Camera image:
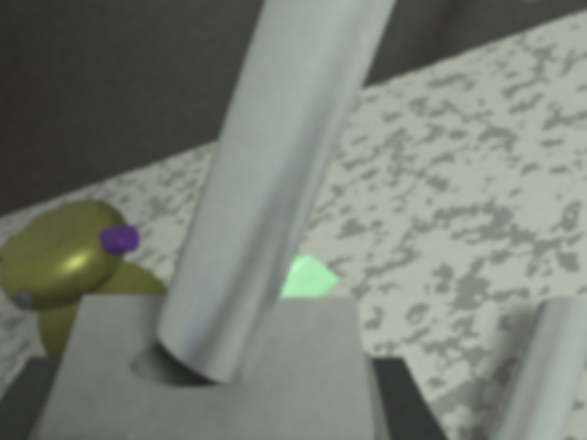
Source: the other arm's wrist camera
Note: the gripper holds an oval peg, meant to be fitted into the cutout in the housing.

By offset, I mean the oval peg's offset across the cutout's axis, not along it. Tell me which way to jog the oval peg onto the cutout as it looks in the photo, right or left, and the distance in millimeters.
Left, 1.6 millimeters
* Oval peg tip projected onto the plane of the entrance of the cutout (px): (203,368)
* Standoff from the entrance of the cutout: 3.6 mm
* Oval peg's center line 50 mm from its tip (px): (317,29)

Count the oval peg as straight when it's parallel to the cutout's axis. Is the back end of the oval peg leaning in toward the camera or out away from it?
away

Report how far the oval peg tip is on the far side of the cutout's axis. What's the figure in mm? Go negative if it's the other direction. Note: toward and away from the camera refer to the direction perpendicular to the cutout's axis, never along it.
-2.2

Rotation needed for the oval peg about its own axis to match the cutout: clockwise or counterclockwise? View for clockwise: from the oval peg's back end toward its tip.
Counterclockwise

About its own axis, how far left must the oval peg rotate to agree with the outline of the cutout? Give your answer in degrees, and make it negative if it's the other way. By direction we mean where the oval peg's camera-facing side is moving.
-43

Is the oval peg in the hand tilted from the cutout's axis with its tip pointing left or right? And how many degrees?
Left, 19°
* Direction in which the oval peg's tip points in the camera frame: [-0.32, 0.90, 0.29]
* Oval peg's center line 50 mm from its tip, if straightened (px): (191,20)
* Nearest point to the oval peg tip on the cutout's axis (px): (191,339)
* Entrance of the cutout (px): (192,359)
